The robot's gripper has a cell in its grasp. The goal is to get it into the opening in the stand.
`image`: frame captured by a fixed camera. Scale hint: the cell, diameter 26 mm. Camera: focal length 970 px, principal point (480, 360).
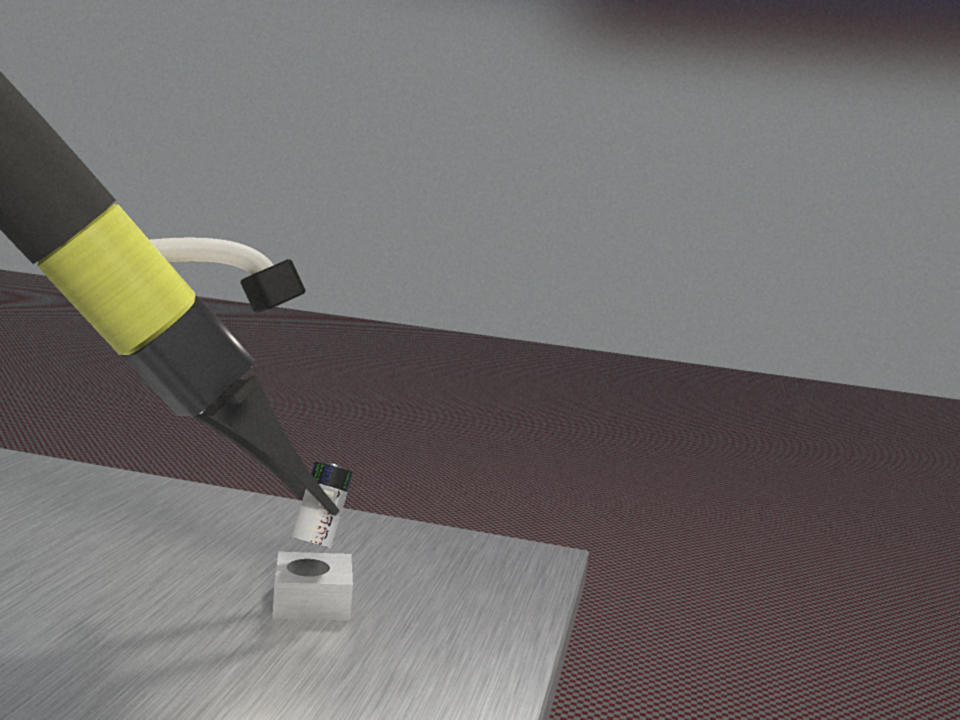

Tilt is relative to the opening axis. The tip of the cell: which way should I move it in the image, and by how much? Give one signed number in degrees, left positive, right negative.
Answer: -13°
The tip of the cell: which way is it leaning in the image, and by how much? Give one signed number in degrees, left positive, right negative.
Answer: 13°
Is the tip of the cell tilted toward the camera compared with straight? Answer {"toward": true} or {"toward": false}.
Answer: {"toward": true}
